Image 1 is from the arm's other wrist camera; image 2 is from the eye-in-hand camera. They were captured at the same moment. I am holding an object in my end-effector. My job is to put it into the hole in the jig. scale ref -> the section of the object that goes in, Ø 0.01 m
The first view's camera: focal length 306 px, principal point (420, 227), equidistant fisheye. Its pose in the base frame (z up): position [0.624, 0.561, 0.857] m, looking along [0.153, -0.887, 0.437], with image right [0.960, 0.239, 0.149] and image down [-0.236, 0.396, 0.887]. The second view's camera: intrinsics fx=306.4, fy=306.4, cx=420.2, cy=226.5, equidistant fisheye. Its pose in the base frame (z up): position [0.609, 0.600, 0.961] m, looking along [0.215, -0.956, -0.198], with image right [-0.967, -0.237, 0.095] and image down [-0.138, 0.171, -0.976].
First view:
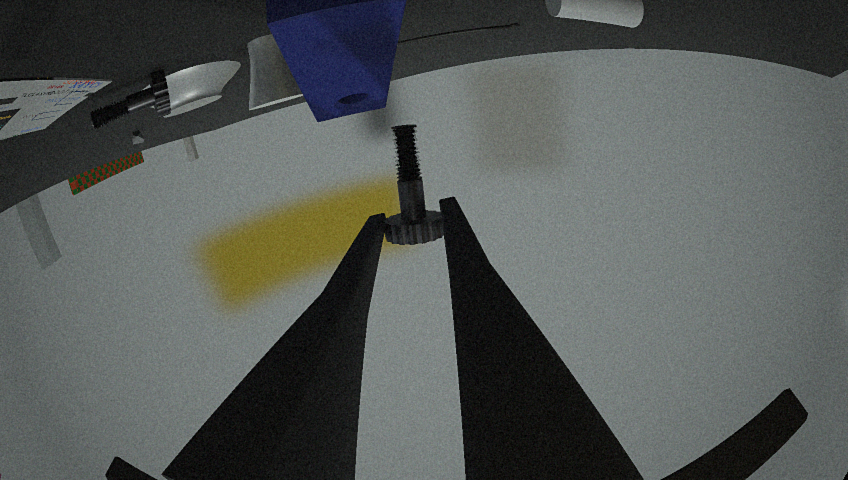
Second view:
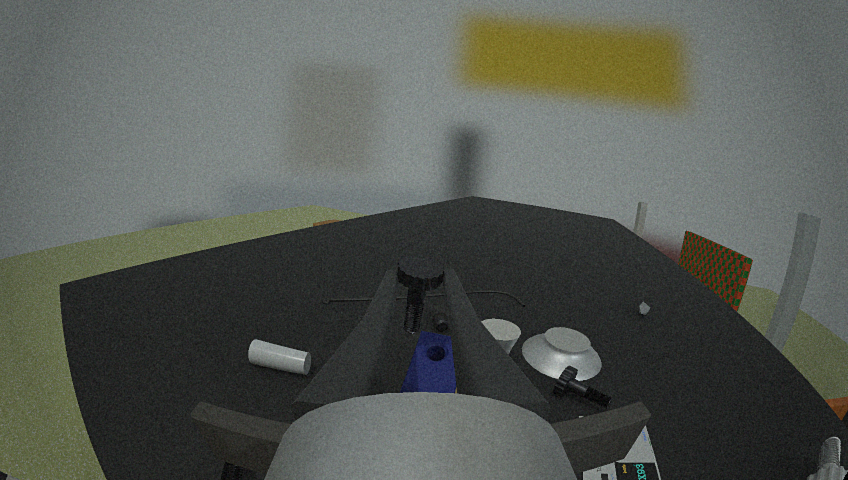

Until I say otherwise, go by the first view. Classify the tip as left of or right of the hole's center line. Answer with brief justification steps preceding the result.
Tip at (403, 125), hole at (354, 101)
Gap along the axis ≈ 11.3 mm
Pushed straight in, it lands at (397, 98)
Its miss has a component of 42.8 px right
Scale that way ≈ 2.74 px/mm
Offset = 42.8 / 2.74 = 15.6 mm
Final answer: right

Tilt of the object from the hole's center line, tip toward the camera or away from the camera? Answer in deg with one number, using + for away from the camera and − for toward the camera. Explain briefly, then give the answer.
If it were straight, the object would be seen about 75° from end-on
It's seen about 86° from end-on
Its back end leans 86 - 75 = 11° away from the camera, so its tip points toward the camera
Final answer: -11

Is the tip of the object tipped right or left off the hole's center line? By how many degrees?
right, 6°

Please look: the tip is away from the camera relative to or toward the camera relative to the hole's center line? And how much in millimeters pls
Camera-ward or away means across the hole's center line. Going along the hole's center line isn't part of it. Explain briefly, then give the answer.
The first view: tip at (403, 125), hole at (354, 101)
The second view: tip at (411, 328), hole at (436, 351)
Let g be the gap along the axis, d the offset away from the first view's camera, and s the offset to the right in the first view
s ≈ 15.6 mm
In the first view it looks 12.5 mm out along the axis: 0.93 g + 0.36 d - 0.03 s = 12.5
In the second view it looks 12.6 mm out along the axis: 0.56 g + 0.83 d + 0.05 s = 12.6
Solving: g = 11.4 mm, d = 6.5 mm
Final answer: away, 6.5 mm
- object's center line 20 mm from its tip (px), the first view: (409, 178)
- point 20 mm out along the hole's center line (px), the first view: (365, 154)
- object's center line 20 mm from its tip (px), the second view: (415, 301)
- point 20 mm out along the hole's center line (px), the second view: (437, 331)
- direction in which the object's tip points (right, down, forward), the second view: [-0.14, 0.92, 0.38]
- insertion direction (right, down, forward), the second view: [0.00, 0.84, 0.54]
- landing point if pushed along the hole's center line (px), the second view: (411, 339)

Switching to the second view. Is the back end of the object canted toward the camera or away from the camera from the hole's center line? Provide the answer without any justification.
away

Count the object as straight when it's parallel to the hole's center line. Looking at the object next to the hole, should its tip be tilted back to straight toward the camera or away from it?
Its tip should be tilted back away from the camera.
